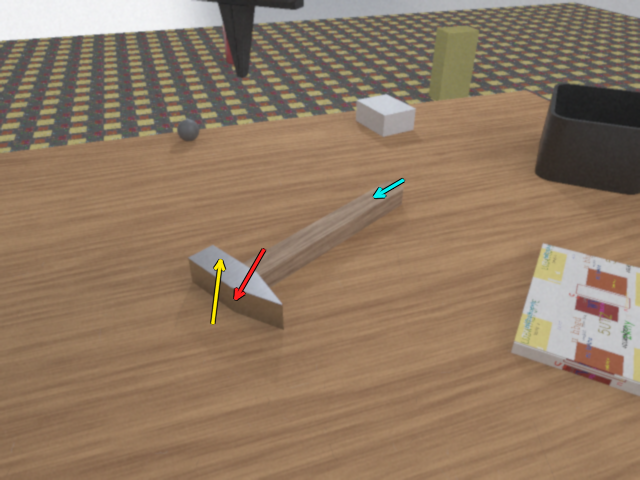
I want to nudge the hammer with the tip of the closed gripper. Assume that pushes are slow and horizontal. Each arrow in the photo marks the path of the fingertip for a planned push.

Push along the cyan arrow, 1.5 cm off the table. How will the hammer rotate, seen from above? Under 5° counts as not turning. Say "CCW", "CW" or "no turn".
no turn
